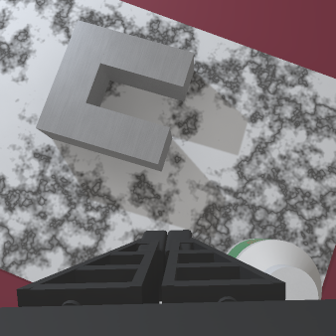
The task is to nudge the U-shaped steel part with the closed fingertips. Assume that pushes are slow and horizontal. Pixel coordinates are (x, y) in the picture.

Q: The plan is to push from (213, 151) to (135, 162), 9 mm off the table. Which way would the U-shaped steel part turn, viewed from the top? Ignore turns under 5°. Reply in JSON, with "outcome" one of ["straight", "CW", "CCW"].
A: {"outcome": "CW"}
